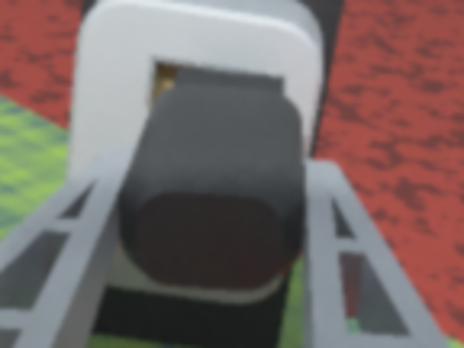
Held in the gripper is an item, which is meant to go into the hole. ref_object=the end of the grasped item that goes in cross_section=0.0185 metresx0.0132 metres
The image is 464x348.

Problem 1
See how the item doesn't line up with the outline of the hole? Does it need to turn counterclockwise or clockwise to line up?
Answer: clockwise

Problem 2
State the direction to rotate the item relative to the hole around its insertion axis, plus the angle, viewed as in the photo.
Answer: clockwise, 4.8°

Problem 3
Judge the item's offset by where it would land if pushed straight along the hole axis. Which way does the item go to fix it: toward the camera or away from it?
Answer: Away from the camera, 2.6 mm.

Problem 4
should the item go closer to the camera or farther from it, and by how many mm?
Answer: farther from the camera, 2.6 mm

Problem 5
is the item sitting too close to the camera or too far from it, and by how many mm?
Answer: too close to the camera, 2.6 mm

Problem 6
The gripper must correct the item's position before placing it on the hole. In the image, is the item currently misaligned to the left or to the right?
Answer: To the right

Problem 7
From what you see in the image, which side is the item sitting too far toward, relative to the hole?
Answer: The right
